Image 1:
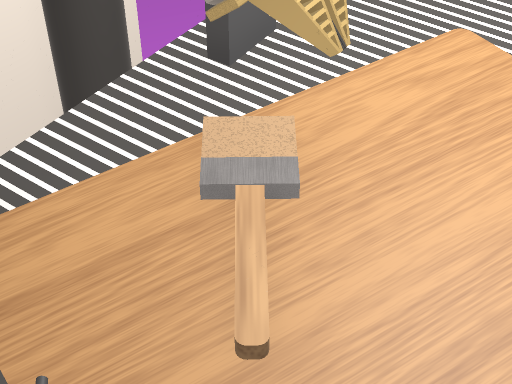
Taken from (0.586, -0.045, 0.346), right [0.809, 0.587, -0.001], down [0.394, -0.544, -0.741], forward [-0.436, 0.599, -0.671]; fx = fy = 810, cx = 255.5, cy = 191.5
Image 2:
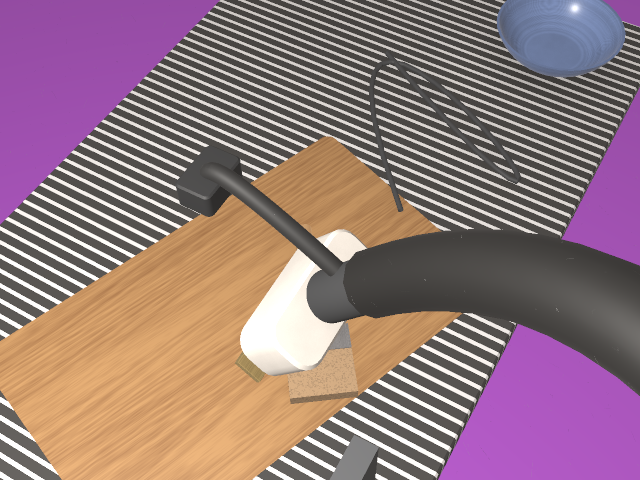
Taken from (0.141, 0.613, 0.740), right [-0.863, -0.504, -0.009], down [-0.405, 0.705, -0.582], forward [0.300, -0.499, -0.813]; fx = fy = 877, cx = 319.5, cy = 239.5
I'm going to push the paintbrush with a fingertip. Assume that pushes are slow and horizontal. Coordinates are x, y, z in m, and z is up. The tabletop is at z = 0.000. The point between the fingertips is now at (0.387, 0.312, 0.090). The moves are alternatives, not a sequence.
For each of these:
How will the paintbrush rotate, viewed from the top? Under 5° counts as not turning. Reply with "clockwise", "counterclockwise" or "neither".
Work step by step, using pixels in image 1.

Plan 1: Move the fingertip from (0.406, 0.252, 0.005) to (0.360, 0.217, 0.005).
Center of mass: (249, 191)
Path: (305, 226) to (209, 227)
Looking along the push, its line passes 0.031 m left of the center of mass.
Pushing on the left turns it clockwise.
Answer: clockwise

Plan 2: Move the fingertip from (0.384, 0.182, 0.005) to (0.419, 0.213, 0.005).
Center of mass: (249, 191)
Path: (203, 281) to (286, 275)
Looking along the push, its line passes 0.071 m right of the center of mass.
Pushing on the right turns it counterclockwise.
Answer: counterclockwise

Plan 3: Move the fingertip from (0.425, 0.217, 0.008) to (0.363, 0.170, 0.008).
Center of mass: (249, 191)
Path: (299, 271) to (160, 273)
Looking along the push, its line passes 0.070 m left of the center of mass.
Pushing on the left turns it clockwise.
Answer: clockwise

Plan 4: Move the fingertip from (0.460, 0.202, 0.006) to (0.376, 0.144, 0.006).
Center of mass: (249, 191)
Path: (338, 319) to (147, 315)
Looking along the push, its line passes 0.101 m left of the center of mass.
Pushing on the left turns it clockwise.
Answer: clockwise

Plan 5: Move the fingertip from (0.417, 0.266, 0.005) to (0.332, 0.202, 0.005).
Center of mass: (249, 191)
Path: (333, 221) to (157, 223)
Looking along the push, its line passes 0.026 m left of the center of mass.
Pushing on the left turns it clockwise.
Answer: clockwise
